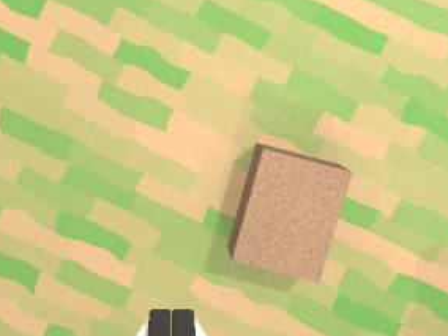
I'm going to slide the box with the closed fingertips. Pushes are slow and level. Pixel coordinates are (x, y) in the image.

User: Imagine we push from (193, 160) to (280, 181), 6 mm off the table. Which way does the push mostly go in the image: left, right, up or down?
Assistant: right

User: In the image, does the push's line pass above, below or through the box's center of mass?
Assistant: Above it

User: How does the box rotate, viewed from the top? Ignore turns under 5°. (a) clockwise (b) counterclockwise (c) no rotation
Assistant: a
